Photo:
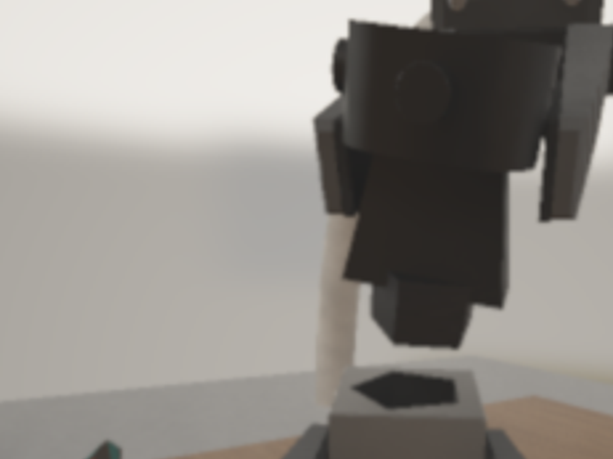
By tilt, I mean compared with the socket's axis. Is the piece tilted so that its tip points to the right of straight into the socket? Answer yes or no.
no
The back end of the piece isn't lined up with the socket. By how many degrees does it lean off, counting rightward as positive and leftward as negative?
+4.6°
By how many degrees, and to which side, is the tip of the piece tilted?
4.6° to the left
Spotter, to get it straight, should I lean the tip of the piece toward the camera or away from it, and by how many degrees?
Toward the camera, 10.0°
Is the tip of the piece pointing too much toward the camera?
No
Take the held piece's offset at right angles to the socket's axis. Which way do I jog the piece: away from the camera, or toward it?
away
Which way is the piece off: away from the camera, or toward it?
toward
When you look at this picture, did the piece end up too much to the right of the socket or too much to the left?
right
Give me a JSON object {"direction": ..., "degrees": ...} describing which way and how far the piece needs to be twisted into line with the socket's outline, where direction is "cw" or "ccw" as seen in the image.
{"direction": "ccw", "degrees": 12.4}
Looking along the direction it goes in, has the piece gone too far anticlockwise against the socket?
No
